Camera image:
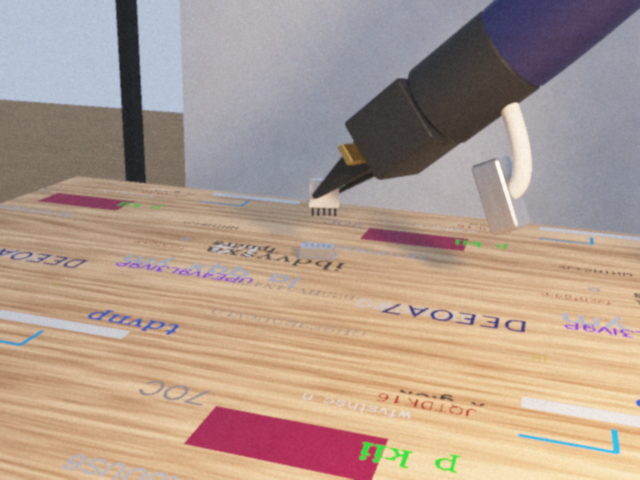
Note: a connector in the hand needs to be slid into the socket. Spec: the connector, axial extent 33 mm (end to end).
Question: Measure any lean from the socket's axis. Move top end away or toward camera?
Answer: toward
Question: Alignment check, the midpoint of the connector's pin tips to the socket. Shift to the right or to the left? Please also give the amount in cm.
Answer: 0.50 cm left
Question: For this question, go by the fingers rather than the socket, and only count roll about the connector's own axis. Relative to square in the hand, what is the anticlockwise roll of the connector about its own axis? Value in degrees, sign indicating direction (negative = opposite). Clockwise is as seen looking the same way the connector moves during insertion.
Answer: 32
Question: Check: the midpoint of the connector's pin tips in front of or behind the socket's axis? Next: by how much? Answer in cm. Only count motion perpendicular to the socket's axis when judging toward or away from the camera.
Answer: Can't tell exactly from this view: probably between 0.30 cm in front and 0.90 cm behind. I'd look again from closer, or from another side.
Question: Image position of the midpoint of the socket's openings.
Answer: x=317, y=245
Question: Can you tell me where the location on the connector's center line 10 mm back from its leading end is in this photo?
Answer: x=324, y=204
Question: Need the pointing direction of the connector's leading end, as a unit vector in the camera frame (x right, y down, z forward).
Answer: [-0.01, 0.98, 0.19]
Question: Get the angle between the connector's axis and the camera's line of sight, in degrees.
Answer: 81
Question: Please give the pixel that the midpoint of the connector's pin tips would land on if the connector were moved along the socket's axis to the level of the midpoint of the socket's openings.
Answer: x=323, y=245
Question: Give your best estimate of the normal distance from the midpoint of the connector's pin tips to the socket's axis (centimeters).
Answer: 0.50
